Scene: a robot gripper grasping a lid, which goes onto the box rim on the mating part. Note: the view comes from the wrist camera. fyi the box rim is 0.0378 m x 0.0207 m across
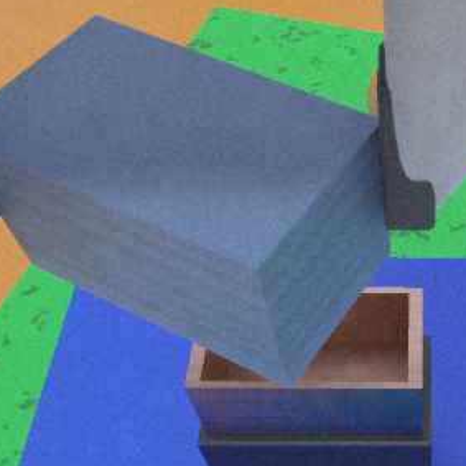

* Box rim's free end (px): [308, 335]
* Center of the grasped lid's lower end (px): [213, 260]
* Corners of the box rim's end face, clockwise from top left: [204, 287], [422, 287], [422, 388], [184, 388]
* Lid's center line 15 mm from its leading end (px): [184, 179]
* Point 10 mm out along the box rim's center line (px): [300, 297]
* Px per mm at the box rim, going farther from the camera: 4.8
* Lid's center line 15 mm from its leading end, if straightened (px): [185, 178]
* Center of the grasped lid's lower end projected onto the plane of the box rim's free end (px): [244, 352]
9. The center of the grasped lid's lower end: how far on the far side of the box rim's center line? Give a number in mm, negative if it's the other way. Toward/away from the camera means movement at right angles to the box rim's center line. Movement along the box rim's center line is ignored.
-0.1
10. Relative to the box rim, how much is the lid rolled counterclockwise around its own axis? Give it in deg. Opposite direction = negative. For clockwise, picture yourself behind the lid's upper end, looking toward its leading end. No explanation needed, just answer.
-28
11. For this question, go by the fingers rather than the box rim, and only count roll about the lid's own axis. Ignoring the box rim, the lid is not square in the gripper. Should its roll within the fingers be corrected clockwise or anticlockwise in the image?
Anticlockwise
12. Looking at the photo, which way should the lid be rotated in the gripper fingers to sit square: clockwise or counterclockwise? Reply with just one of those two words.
counterclockwise
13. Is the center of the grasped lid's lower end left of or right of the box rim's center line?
Left
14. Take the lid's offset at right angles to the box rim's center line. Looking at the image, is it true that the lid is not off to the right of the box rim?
Yes
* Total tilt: 1°
